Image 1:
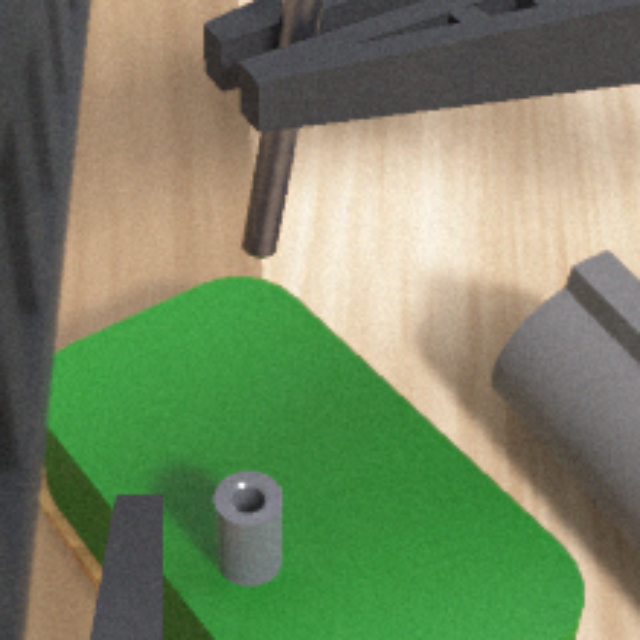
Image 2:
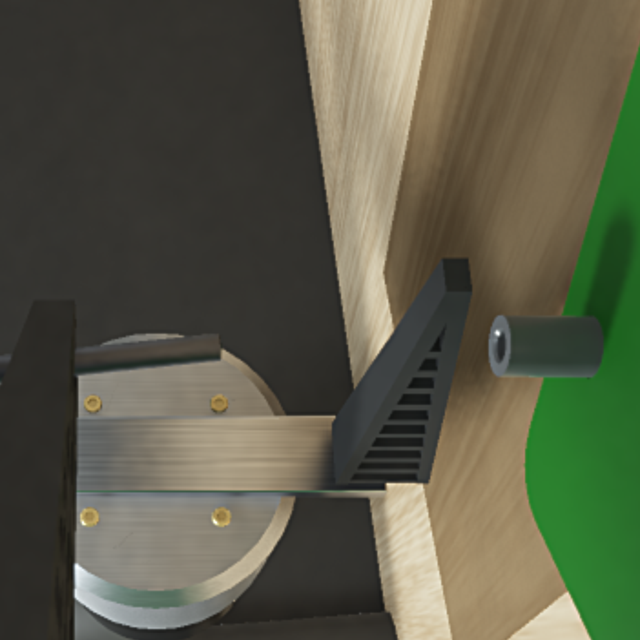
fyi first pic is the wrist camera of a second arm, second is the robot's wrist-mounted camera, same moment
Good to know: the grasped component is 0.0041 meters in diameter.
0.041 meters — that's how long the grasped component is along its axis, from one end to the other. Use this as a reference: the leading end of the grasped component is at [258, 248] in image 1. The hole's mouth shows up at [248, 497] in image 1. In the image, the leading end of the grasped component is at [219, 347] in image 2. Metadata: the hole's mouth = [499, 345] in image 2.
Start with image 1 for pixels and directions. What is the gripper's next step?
Swing the grasped component's tail end 9° left and 3° closer to the camera, pivoting on its leading end. Shift the grasped component 2 mm left and 2 mm closer to the camera. Then slide it straight in.
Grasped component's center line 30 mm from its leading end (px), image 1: [301, 9]
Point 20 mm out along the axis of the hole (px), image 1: [246, 393]
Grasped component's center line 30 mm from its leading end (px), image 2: [12, 368]
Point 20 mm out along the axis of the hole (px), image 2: [364, 344]
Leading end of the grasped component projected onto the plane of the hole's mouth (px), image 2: [505, 350]
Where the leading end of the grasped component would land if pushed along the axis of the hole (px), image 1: [260, 486]
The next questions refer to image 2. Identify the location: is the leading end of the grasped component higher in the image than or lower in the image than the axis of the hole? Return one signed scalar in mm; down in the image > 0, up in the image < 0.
1
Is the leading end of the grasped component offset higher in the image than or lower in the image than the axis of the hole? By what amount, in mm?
Lower, 1 mm
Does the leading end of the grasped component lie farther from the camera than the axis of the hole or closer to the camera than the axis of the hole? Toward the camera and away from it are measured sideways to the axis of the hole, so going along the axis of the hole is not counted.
Closer
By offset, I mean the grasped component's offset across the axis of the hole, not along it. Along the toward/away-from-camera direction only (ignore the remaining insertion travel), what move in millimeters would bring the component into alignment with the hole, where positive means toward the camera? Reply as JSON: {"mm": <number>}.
{"mm": -2}
